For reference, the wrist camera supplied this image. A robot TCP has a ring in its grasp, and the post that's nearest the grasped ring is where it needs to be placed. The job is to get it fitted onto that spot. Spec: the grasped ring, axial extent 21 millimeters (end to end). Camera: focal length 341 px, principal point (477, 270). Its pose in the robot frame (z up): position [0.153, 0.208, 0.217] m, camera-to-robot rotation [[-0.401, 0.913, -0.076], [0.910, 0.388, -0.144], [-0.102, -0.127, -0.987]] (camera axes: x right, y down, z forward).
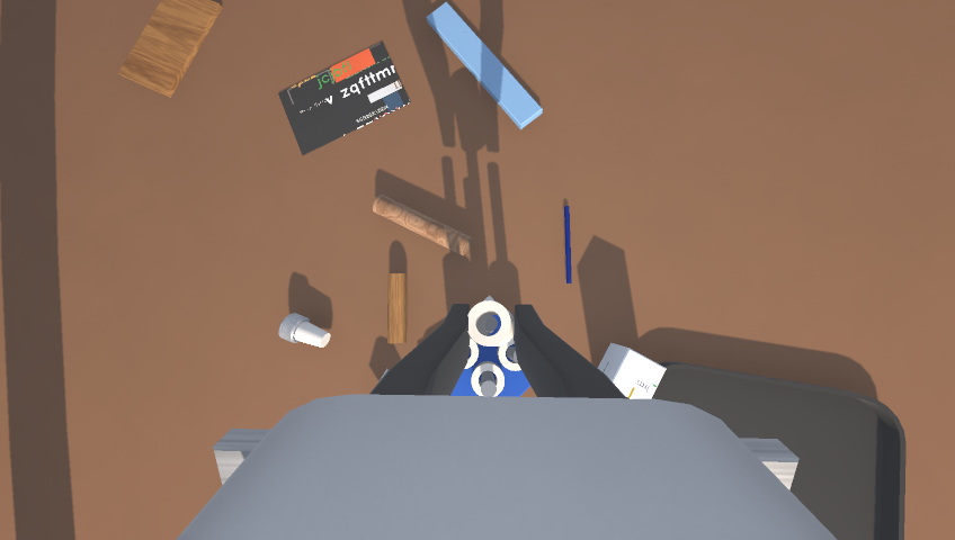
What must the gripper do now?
Tilt the ring's back end 10° to the right, pivoting on its leading end. Shift the ring 0.3 cm to the left and 0.1 cm toward the top of the picture. Then push it straight on.
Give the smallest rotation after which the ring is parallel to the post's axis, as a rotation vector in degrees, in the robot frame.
[-10, -4, -1]
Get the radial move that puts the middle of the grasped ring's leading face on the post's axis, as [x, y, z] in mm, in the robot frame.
[0.0, -3.1, 0.1]
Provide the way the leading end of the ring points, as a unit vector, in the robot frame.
[0.04, 0.13, -0.99]
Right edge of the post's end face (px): (497, 323)
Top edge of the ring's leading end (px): (496, 306)
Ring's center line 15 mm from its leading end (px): (490, 324)
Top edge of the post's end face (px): (489, 315)
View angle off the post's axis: 3°
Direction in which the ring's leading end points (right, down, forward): [0.20, 0.21, 0.96]
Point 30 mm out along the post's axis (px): (491, 319)
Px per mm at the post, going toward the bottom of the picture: 2.2
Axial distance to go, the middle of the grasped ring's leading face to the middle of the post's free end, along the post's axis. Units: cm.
Unclear from nearly end-on: probably 0 to 0.7 cm. A side view would help.
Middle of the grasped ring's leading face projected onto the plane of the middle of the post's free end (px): (496, 326)
